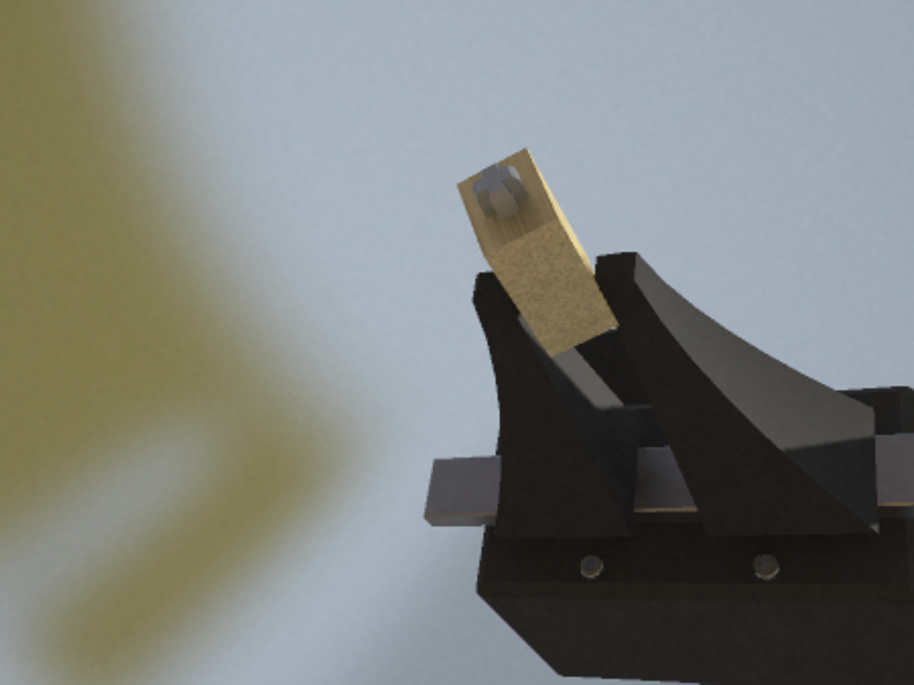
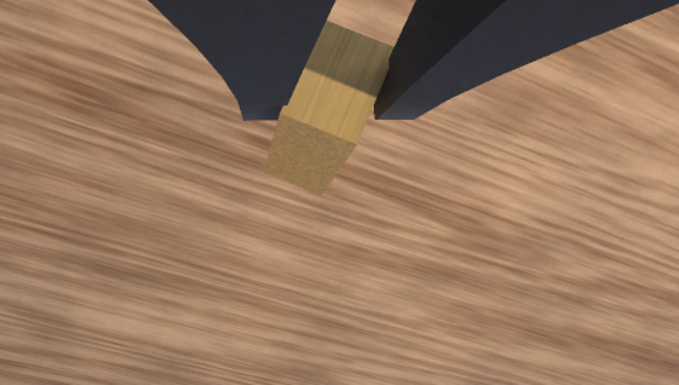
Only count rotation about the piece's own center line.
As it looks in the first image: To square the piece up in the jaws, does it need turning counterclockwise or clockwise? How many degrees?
24° clockwise
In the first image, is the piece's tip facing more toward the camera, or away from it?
Toward
